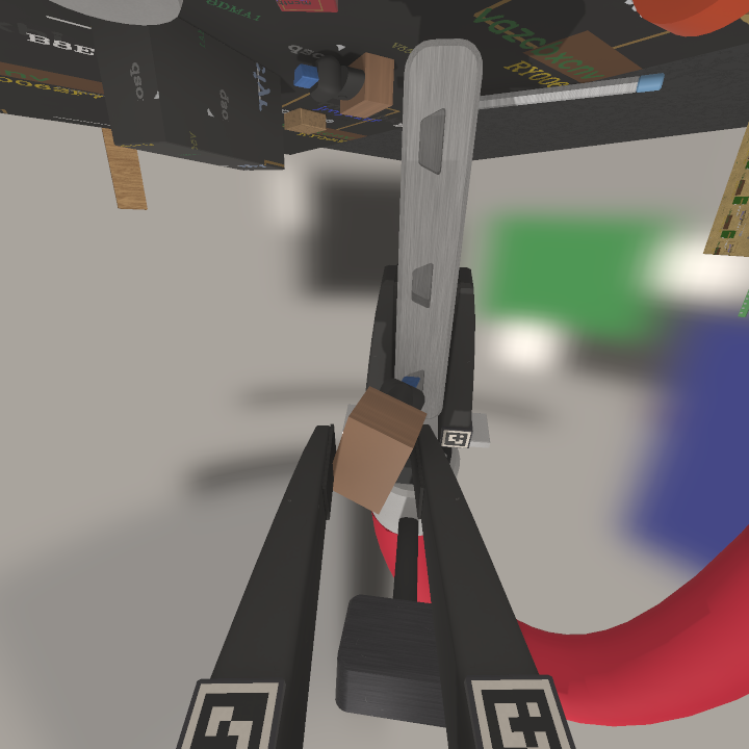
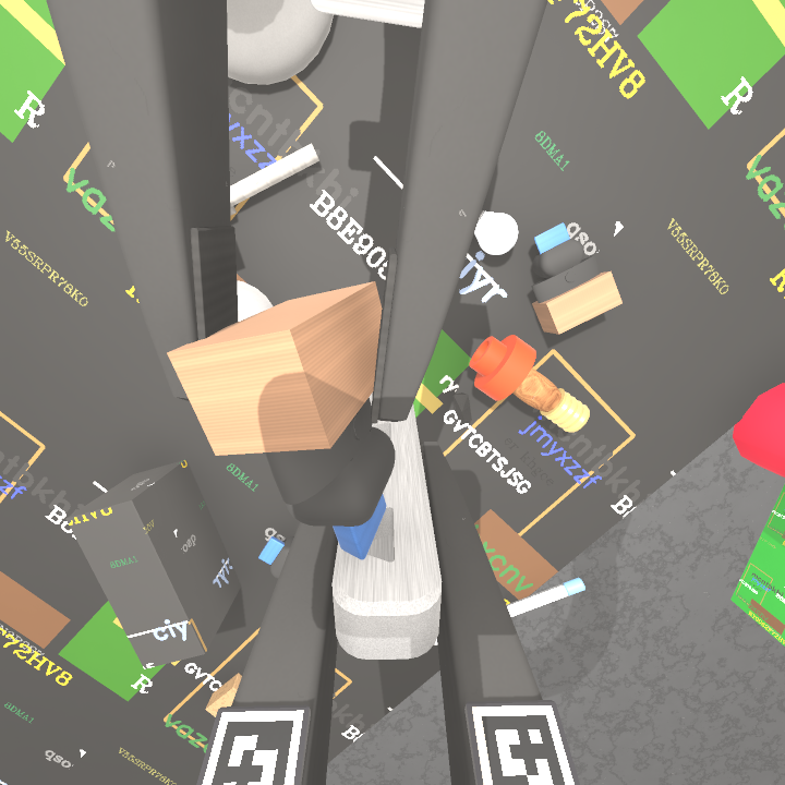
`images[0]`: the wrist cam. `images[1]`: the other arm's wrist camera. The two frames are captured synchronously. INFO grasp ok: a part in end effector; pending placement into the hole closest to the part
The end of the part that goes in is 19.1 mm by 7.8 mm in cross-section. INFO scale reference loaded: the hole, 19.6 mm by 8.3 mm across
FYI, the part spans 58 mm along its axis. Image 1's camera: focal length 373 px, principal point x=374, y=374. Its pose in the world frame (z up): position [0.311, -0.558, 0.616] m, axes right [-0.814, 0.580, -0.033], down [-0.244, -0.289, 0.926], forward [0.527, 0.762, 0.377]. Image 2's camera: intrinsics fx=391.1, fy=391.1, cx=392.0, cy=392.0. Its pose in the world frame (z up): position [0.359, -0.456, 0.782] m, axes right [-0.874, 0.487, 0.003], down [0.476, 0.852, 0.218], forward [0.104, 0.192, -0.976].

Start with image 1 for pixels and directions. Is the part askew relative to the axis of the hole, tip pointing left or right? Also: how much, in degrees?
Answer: 14 degrees right

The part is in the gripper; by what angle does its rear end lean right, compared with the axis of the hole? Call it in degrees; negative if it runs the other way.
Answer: -14

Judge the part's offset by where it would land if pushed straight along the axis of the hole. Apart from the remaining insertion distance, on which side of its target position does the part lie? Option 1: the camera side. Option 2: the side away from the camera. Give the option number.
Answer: 2

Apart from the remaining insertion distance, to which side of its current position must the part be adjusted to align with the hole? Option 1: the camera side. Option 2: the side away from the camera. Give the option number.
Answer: 1

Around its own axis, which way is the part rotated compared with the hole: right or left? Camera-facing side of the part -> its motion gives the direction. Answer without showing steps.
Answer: right

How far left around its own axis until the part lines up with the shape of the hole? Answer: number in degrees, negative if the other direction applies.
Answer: +17

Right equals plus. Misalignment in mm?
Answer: -4 mm

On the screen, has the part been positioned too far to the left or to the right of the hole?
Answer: It has been positioned too far to the left.

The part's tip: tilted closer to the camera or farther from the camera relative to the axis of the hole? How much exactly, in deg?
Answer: 2 degrees farther

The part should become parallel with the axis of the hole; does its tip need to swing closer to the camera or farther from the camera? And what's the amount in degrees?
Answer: 2 degrees closer
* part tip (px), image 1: x=407, y=388
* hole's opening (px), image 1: x=415, y=386
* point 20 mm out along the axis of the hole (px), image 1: x=413, y=411
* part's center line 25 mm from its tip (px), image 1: x=391, y=418
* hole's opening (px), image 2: x=378, y=532
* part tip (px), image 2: x=363, y=531
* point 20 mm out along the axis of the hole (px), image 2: x=376, y=467
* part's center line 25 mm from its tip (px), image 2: x=335, y=448
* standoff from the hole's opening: 1 mm
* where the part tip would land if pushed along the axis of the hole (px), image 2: x=363, y=535
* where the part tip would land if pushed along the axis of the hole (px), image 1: x=407, y=387

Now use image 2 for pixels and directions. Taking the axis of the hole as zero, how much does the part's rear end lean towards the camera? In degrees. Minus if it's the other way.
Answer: -2

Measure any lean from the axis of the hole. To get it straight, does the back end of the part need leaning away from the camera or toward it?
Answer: Toward the camera
